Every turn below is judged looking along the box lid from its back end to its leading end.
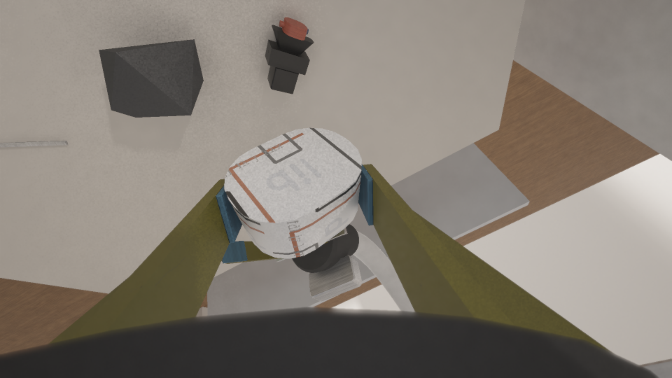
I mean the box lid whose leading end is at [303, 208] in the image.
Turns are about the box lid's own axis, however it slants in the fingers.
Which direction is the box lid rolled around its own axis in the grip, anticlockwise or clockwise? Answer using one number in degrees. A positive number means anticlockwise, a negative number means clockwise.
32
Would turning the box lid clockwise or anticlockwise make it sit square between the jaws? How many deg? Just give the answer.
32 degrees clockwise
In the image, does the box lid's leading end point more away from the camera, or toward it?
Away
